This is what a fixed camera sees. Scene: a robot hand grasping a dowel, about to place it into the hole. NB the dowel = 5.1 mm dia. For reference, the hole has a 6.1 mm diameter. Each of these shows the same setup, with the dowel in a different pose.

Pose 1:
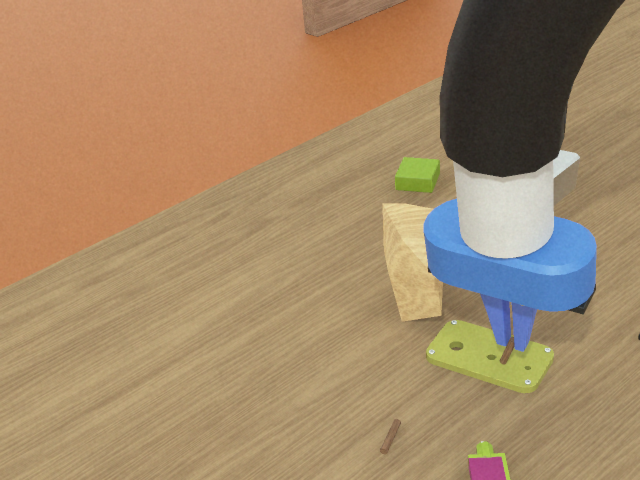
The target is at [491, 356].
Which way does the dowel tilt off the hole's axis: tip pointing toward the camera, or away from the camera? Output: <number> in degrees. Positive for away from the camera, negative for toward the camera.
+17
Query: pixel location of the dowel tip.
[503, 361]

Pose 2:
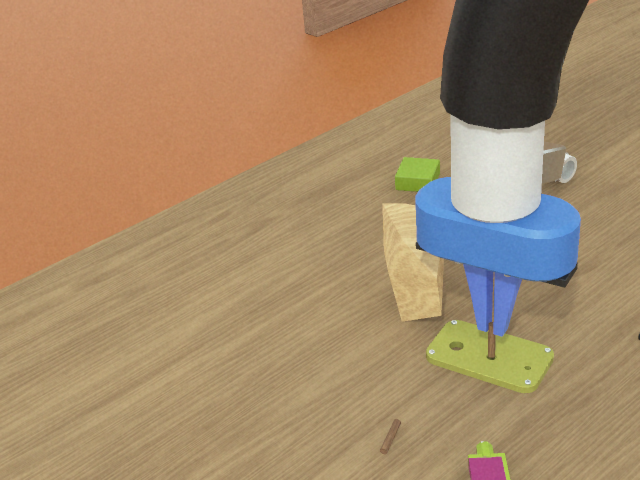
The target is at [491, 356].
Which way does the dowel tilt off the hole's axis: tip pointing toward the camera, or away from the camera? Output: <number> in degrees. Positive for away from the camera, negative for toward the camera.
0
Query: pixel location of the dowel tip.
[491, 355]

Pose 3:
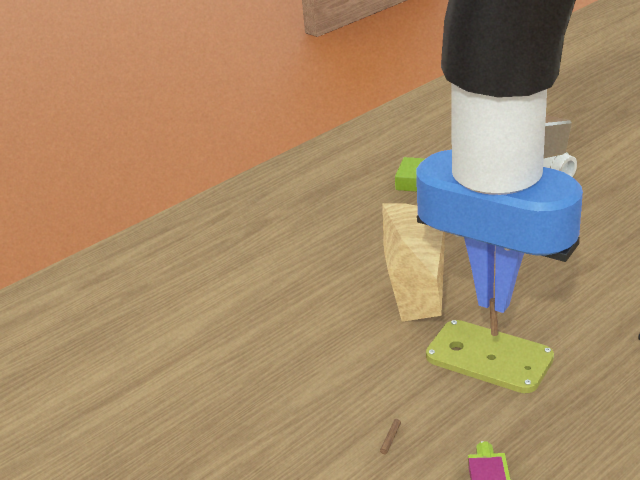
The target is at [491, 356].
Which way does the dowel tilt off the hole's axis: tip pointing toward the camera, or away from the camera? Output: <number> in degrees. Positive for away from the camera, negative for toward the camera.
-4
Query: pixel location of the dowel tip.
[494, 333]

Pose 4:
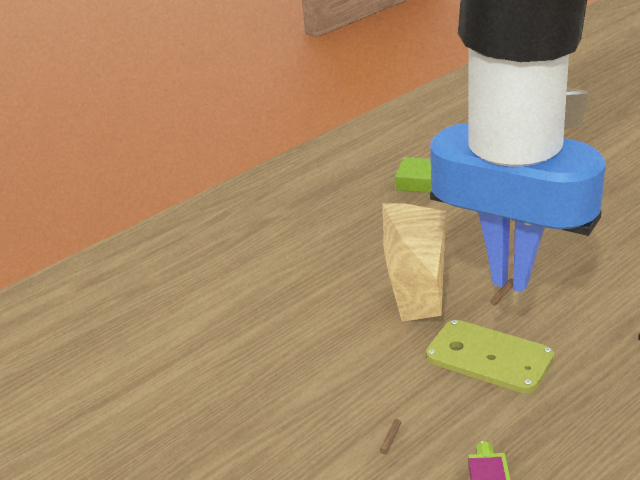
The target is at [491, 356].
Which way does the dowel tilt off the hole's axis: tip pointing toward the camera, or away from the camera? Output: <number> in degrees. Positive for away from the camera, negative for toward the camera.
+20
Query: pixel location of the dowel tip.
[493, 302]

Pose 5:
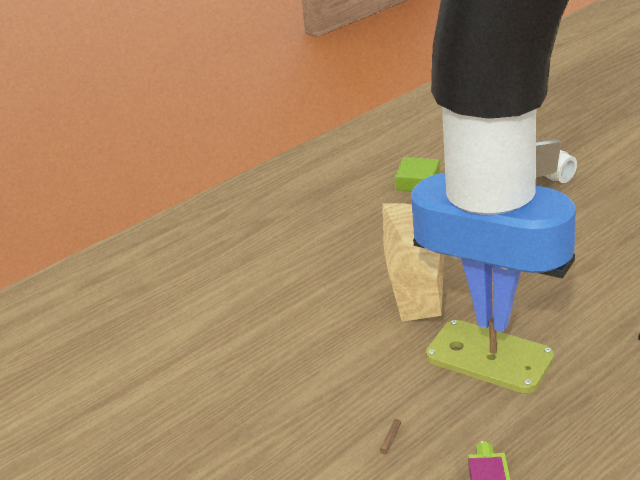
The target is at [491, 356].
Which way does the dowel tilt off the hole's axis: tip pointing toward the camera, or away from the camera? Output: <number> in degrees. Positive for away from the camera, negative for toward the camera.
+1
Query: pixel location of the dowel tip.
[493, 351]

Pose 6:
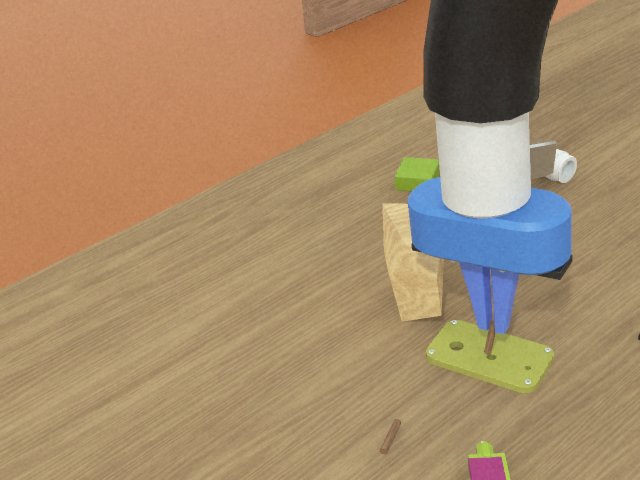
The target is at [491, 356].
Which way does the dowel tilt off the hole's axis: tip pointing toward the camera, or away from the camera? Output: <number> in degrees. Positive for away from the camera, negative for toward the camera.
+3
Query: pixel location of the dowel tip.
[487, 352]

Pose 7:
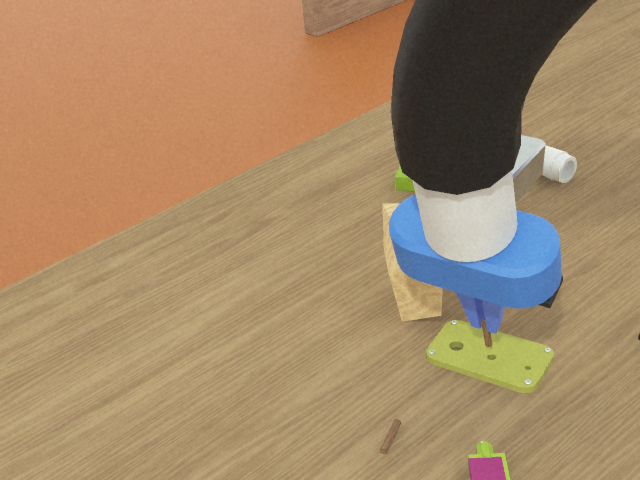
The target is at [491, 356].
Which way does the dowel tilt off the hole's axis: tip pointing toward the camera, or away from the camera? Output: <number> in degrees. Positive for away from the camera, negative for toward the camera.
+17
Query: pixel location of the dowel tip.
[488, 344]

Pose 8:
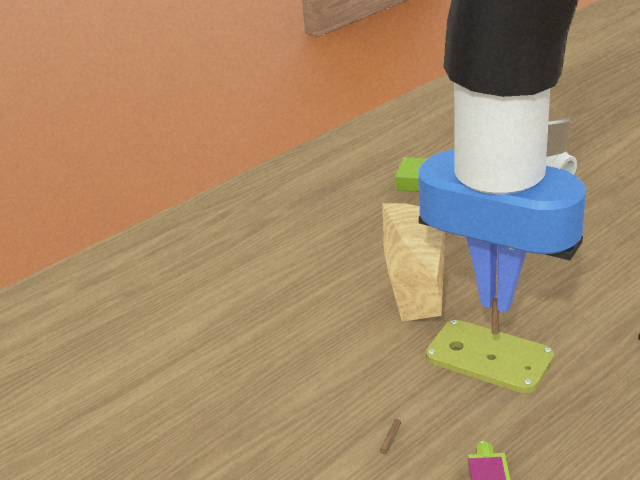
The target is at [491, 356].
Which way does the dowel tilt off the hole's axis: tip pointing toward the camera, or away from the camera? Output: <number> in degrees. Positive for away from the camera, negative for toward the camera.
0
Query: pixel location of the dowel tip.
[495, 332]
